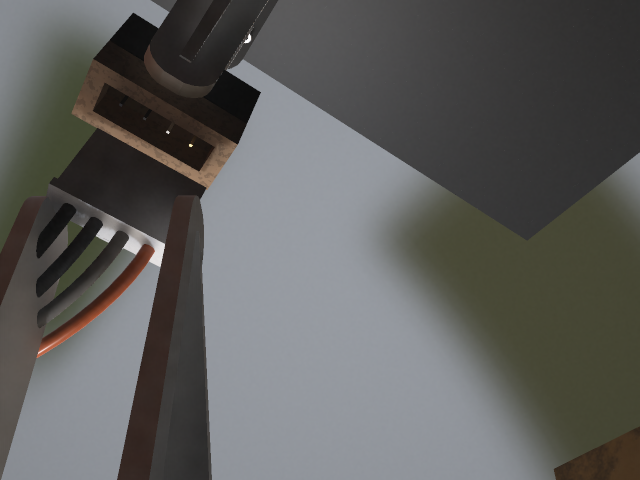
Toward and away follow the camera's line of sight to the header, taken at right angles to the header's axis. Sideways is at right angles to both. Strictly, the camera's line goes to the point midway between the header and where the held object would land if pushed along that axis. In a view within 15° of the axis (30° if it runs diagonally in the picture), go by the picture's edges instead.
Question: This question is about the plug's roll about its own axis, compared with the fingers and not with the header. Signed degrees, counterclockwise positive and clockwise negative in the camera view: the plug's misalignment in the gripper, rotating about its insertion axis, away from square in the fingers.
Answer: -27°

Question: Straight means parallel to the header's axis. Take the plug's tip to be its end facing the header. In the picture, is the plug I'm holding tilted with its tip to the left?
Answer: No

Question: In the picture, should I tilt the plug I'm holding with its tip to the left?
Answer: Yes

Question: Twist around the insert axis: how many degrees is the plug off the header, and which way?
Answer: 4°, counterclockwise

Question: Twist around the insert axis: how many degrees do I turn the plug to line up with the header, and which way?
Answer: 4°, clockwise

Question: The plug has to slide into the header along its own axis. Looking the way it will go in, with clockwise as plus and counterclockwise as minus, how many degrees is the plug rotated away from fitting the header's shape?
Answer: -4°

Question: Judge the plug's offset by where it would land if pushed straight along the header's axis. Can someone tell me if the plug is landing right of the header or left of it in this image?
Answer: It's landing right of it.

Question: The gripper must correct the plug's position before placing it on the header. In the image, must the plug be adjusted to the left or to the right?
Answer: To the left

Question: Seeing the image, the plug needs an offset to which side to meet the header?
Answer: The left

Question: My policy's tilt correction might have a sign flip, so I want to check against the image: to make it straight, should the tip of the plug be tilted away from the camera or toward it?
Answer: The tip should be tilted away from the camera.

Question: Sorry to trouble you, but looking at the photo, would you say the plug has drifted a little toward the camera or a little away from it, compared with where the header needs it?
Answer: away

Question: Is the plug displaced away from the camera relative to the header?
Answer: Yes
